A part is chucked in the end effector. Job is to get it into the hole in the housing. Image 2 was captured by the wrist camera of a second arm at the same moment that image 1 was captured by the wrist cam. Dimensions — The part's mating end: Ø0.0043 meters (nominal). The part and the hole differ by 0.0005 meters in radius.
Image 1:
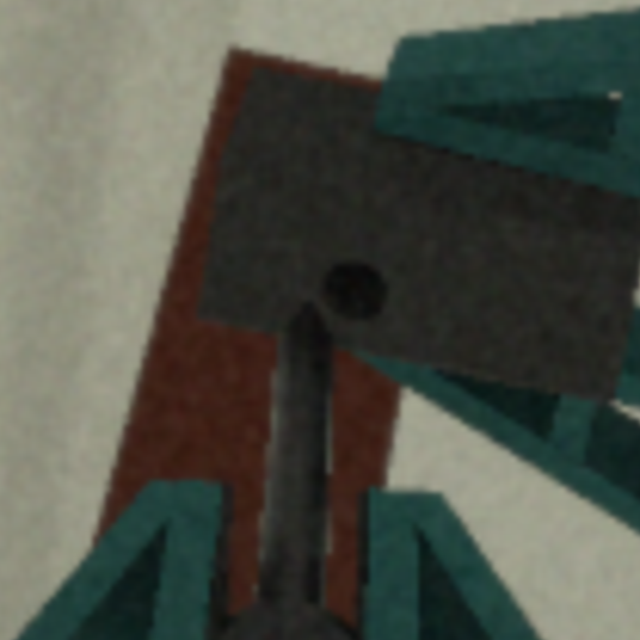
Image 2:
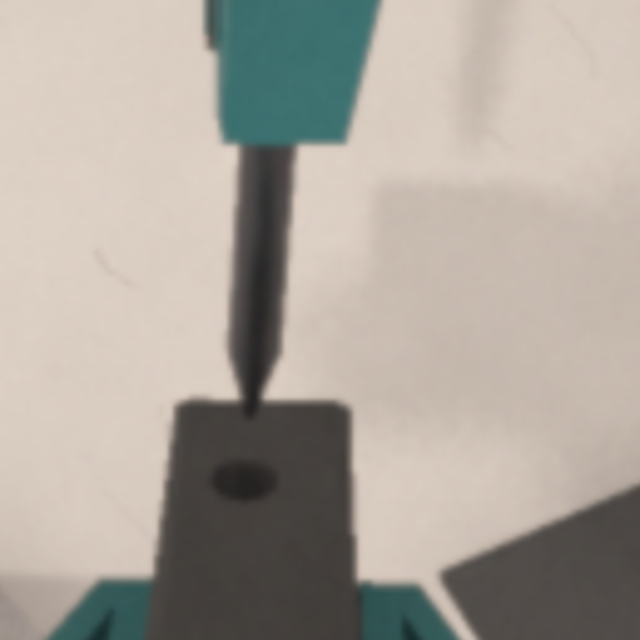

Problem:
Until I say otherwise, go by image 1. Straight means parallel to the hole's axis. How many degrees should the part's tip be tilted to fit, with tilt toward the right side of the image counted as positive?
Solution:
5°
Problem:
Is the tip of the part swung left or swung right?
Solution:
It's swung left.
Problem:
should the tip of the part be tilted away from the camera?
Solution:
no
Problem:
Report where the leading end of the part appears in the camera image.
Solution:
(309, 303)
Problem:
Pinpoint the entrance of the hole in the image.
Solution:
(354, 291)
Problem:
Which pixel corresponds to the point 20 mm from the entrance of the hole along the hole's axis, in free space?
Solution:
(320, 447)
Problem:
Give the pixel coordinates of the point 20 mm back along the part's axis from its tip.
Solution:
(299, 454)
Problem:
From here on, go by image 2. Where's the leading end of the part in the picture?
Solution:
(249, 417)
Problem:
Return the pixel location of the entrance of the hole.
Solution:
(244, 480)
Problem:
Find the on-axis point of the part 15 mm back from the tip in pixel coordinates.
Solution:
(260, 252)
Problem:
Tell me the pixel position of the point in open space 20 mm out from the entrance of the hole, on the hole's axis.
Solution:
(244, 241)
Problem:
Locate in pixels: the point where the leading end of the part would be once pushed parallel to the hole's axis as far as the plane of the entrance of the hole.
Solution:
(249, 455)
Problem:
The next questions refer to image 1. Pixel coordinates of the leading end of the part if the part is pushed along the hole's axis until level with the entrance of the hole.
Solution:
(315, 280)
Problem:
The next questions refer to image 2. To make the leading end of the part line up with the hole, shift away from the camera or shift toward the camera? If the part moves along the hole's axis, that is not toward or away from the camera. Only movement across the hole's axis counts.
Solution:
Toward
